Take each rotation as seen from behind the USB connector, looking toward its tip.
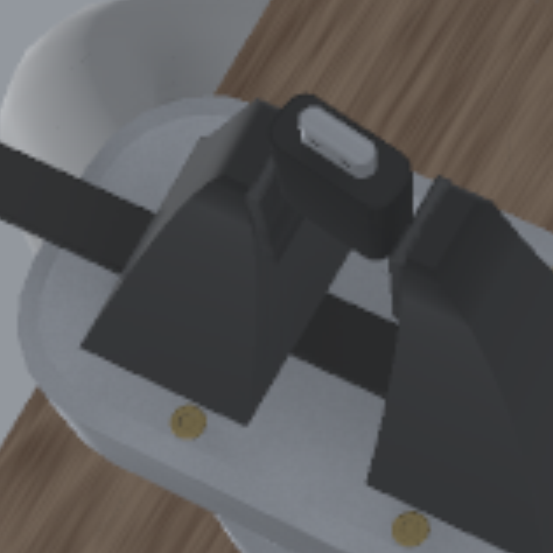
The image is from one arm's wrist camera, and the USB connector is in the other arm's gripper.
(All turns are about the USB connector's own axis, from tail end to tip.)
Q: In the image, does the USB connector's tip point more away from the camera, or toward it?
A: Toward
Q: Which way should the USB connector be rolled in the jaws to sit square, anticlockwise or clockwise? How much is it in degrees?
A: 9° clockwise
